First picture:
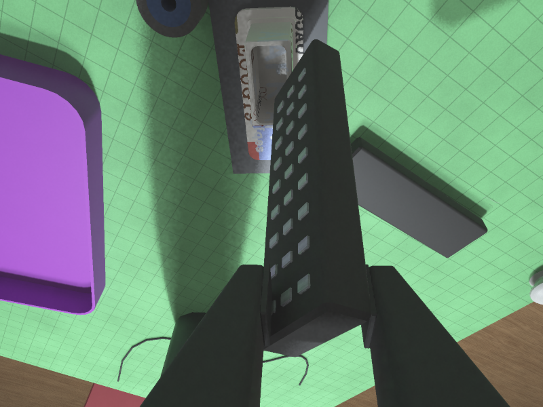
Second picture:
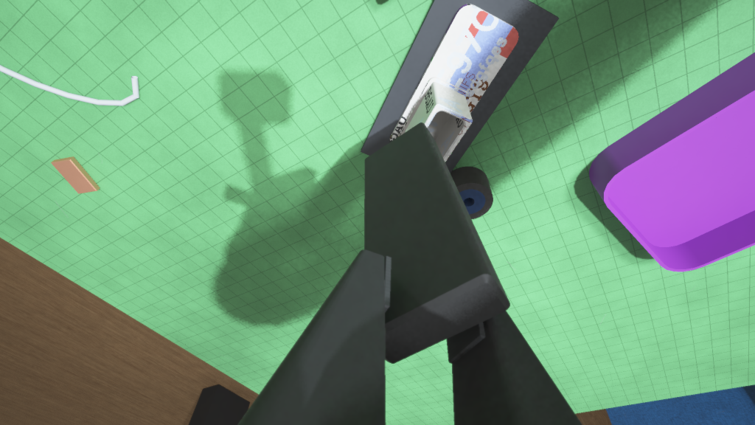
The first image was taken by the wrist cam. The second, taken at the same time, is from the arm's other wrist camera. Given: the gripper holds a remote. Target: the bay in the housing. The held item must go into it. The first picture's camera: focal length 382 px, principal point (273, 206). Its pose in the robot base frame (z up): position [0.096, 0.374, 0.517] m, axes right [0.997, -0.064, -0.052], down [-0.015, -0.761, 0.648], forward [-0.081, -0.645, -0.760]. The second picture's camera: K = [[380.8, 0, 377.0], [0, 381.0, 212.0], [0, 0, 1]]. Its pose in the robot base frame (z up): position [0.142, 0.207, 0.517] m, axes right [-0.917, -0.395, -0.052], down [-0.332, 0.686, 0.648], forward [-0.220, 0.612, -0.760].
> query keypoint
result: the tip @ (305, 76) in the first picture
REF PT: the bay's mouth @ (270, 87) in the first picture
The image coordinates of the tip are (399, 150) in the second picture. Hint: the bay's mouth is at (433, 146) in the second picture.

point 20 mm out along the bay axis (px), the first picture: (267, 105)
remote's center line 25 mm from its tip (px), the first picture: (305, 110)
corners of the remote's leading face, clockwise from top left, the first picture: (315, 40), (336, 52), (296, 107), (277, 98)
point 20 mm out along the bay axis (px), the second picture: (436, 167)
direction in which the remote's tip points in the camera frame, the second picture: [-0.03, -0.51, 0.86]
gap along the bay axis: 5.4 mm
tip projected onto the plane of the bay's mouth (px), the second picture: (399, 145)
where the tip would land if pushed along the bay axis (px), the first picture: (305, 72)
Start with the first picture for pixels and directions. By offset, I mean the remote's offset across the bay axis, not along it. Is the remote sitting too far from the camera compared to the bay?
No
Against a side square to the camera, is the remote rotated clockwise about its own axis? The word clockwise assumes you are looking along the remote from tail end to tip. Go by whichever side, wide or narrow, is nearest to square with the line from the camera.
yes
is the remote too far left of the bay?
no
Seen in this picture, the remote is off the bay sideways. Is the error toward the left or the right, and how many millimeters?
Toward the right, 16.5 mm
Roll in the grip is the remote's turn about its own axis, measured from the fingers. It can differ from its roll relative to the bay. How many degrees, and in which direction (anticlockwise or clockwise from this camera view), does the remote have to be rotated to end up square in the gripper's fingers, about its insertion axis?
31°, anticlockwise
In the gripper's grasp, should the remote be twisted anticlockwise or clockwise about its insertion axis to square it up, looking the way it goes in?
Anticlockwise
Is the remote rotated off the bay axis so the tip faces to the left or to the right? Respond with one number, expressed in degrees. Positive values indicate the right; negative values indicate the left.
-1
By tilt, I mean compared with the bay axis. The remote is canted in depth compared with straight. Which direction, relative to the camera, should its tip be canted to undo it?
Away from the camera
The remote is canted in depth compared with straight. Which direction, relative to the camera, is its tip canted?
Toward the camera
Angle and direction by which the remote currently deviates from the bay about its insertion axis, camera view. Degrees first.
31° clockwise
